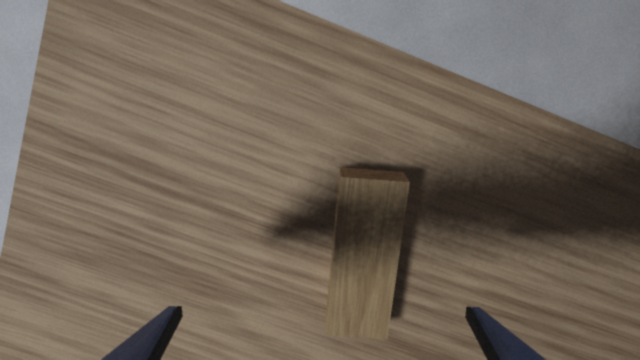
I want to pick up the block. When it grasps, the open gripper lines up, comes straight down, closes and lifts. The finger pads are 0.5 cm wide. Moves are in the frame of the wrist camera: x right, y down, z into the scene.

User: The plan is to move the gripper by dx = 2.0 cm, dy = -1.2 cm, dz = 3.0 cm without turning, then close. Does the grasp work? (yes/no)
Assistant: no

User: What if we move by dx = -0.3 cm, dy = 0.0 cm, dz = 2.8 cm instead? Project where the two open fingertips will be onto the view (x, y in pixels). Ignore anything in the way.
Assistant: (196, 291) and (437, 292)

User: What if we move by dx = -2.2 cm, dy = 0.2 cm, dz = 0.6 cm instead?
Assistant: (131, 309) and (403, 310)

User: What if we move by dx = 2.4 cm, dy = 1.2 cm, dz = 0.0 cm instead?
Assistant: (246, 342) and (529, 343)
